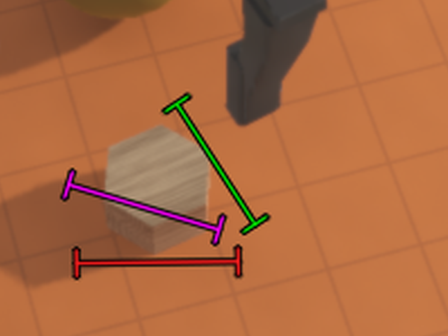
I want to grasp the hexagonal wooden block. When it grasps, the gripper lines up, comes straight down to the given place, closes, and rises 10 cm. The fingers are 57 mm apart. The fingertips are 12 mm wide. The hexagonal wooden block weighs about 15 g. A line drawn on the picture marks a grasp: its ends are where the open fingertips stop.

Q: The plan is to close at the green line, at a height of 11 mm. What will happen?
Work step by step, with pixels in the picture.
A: Open fingertips: (176, 103) and (255, 224)
Way in: clear.
The fingers overlap it by 11 mm from their tips.
They only catch its edge, so the first finger pushes it aside.
Answer: A finger catches its edge, and pushes it aside.
